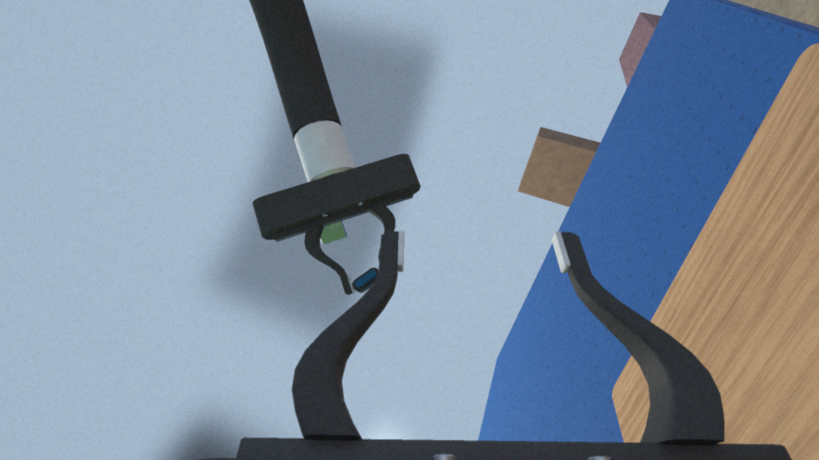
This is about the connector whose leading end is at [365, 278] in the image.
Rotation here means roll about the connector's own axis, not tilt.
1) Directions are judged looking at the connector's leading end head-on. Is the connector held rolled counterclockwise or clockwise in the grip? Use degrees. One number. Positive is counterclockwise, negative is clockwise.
+17
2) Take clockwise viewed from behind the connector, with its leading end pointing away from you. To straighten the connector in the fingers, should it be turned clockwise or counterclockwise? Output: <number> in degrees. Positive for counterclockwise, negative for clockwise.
+17
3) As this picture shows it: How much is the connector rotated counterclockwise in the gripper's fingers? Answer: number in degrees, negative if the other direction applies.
+17
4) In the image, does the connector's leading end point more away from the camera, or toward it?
toward
